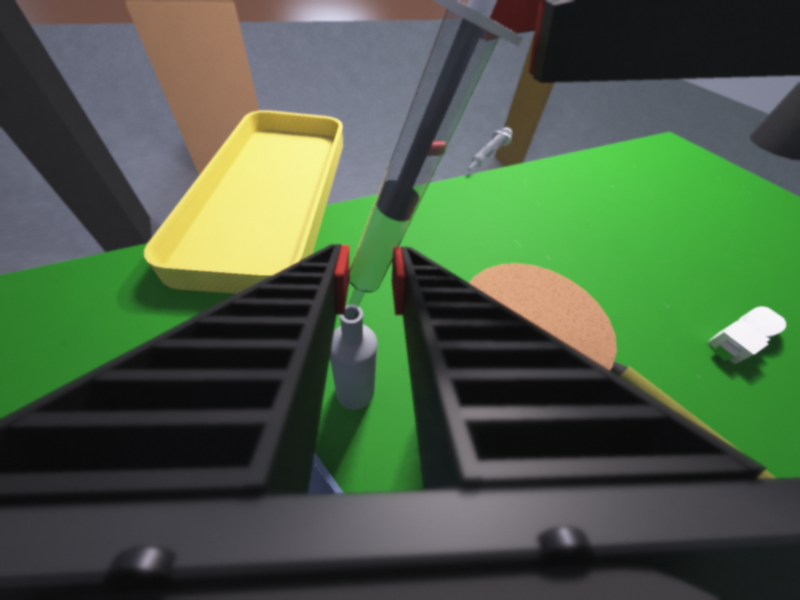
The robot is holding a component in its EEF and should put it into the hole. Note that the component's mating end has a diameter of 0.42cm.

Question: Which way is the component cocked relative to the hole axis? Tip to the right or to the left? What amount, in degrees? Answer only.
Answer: left, 17.2 deg
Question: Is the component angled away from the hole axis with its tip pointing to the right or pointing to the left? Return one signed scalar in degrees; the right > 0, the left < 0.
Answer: -17.2
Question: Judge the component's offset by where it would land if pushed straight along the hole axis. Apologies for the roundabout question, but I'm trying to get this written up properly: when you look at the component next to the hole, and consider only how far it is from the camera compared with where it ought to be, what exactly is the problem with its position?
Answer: It's too close to the camera
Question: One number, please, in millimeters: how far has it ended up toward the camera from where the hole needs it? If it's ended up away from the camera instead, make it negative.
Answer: +3.0 mm
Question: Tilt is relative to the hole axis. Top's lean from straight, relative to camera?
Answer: 2.9° away from the camera.
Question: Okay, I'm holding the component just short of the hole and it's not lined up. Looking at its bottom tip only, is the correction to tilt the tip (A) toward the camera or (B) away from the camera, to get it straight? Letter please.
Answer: B
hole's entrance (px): (351,313)
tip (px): (349,314)
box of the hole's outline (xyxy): [343, 307, 359, 320]
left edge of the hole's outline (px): (343,314)
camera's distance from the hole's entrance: 12.6 cm
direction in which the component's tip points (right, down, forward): [-0.37, 0.65, 0.67]
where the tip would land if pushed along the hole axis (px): (349,320)
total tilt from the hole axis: 17.5 deg
